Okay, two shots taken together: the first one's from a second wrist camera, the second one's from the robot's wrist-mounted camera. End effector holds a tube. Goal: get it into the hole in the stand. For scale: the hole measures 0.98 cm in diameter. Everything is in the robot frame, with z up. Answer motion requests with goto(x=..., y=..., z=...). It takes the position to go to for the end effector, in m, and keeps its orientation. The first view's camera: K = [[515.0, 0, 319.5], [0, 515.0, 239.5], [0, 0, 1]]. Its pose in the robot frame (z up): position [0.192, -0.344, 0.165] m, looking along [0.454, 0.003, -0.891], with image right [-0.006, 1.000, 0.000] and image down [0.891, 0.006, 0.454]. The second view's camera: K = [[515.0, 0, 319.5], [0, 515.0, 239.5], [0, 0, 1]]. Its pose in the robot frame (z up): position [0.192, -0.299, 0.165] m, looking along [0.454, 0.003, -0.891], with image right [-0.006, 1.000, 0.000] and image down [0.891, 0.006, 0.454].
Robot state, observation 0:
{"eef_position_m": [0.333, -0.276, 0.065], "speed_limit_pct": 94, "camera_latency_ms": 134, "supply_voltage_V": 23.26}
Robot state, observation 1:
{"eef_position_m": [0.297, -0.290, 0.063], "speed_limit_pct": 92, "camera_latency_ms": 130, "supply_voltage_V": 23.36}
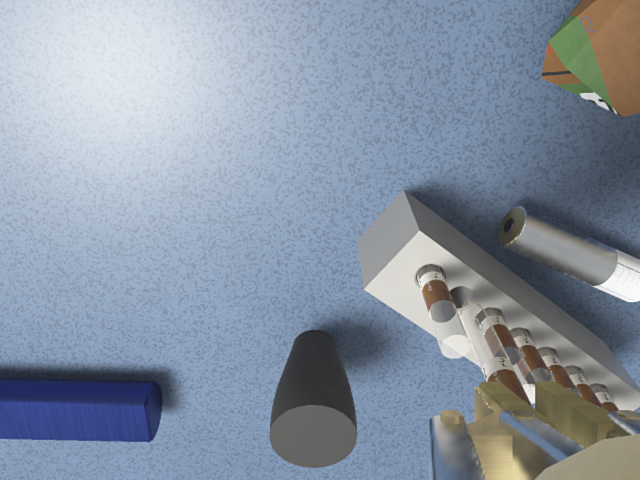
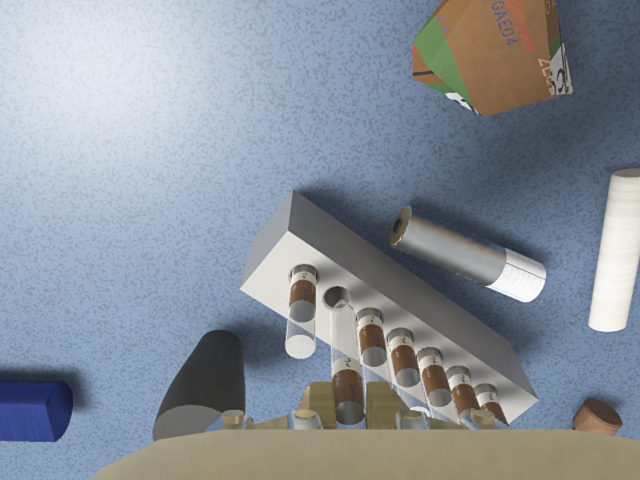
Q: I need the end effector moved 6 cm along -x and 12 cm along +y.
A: goto(x=0.237, y=-0.170, z=0.063)

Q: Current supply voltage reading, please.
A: 23.36 V

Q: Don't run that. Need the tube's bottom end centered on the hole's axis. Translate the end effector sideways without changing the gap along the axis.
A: goto(x=0.298, y=-0.292, z=0.063)
